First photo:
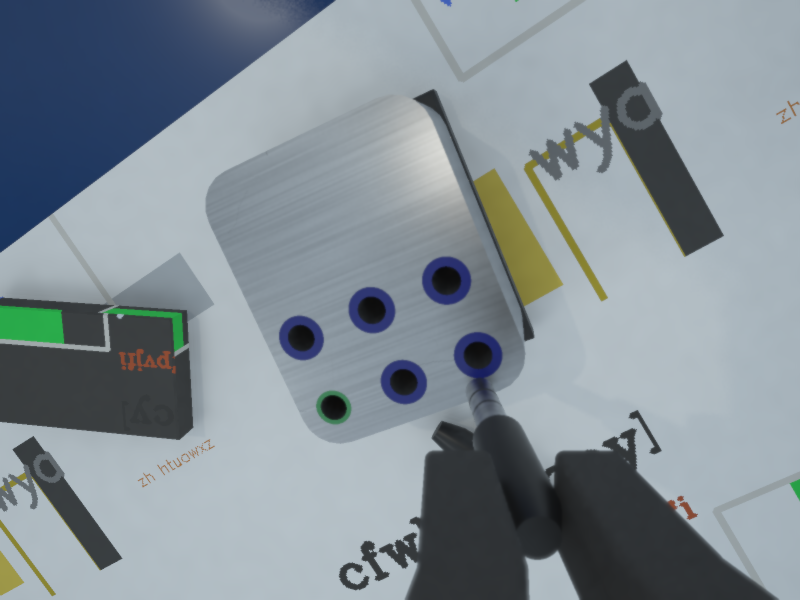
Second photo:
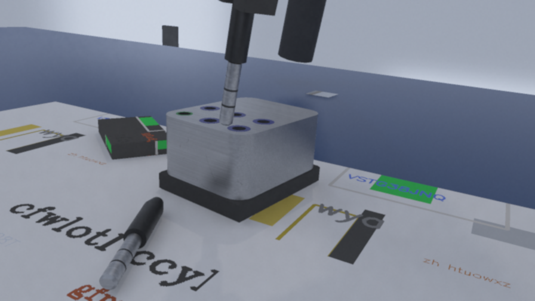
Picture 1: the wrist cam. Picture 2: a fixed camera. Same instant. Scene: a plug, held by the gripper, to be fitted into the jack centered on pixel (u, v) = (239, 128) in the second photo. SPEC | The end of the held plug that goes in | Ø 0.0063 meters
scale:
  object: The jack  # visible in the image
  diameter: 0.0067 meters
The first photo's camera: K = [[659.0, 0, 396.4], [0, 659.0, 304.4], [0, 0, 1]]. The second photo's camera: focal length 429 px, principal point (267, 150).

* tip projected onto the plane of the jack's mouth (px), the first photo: (479, 385)
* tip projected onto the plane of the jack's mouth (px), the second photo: (225, 130)
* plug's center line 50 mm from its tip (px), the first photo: (518, 489)
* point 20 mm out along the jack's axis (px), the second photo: (240, 86)
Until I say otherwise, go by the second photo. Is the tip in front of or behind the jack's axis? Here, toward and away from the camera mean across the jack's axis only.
in front
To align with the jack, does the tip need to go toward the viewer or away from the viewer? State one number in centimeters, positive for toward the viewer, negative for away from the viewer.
-0.36
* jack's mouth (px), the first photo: (478, 355)
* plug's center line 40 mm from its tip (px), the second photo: (239, 37)
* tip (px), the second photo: (225, 123)
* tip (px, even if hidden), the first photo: (479, 389)
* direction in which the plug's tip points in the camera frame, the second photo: [-0.18, 0.89, 0.42]
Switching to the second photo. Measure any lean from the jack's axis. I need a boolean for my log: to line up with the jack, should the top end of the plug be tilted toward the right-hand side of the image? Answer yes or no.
no
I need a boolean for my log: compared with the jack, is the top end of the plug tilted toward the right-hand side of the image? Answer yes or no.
yes
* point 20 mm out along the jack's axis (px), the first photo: (473, 385)
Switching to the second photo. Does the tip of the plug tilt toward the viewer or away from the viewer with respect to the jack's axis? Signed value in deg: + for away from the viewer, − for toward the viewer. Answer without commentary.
7
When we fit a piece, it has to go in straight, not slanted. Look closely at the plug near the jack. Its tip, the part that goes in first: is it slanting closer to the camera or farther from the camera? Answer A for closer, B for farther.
B
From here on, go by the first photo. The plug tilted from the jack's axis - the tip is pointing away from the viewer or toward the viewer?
away
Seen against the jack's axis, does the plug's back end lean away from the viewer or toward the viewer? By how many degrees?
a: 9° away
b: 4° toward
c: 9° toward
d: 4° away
b
